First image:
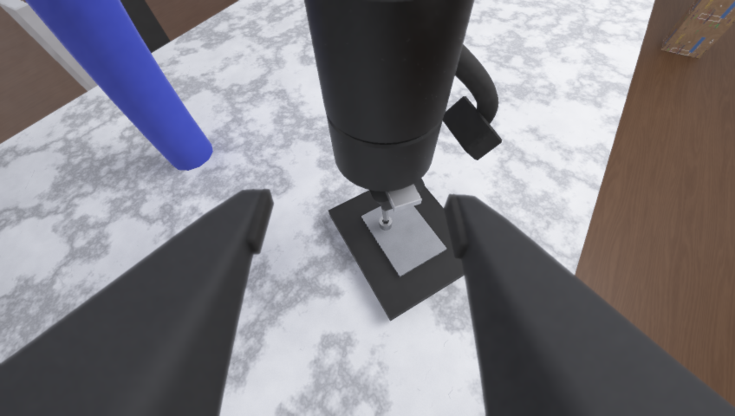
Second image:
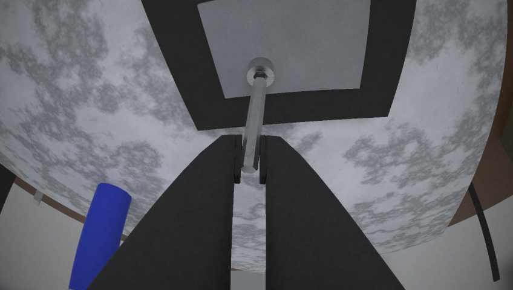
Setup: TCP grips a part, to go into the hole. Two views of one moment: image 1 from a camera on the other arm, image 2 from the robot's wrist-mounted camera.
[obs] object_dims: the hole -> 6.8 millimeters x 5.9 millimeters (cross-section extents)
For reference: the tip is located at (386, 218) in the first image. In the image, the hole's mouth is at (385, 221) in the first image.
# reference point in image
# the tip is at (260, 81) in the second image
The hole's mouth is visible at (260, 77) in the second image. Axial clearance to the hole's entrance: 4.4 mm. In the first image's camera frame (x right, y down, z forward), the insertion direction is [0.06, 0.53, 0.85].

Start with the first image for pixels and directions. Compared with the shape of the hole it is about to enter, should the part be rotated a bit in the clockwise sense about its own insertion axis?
No
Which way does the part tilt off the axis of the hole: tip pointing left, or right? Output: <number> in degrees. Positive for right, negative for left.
4.5
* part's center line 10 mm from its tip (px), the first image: (385, 213)
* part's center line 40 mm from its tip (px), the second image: (250, 156)
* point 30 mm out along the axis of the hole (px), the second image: (259, 122)
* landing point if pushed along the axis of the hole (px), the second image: (260, 76)
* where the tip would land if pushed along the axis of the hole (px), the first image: (386, 220)
